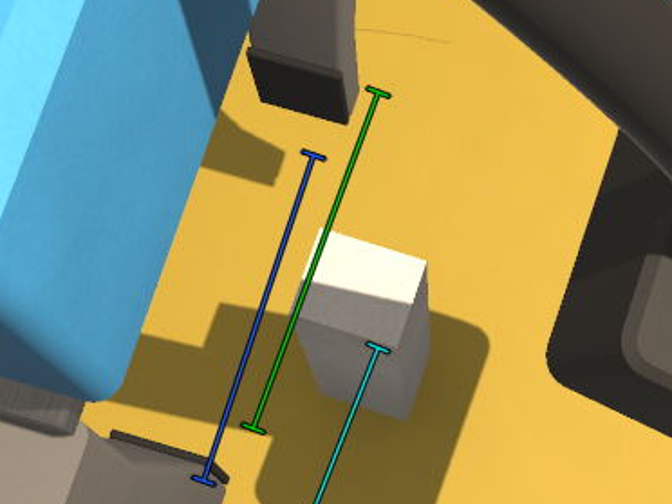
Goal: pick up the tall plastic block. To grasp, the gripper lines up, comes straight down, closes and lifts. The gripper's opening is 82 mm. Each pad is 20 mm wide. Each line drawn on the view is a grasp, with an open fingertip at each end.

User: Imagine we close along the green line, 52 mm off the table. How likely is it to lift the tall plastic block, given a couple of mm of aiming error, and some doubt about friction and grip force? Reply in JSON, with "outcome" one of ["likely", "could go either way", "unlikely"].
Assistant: {"outcome": "likely"}
